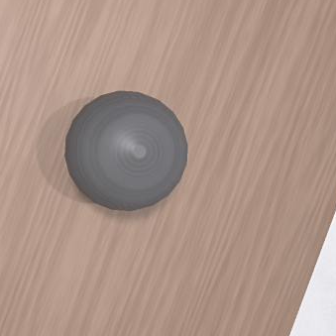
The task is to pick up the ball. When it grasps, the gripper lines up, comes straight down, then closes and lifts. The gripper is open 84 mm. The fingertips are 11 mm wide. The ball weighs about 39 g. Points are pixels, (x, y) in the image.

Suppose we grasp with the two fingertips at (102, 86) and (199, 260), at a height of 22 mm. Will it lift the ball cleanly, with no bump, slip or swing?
Yes.
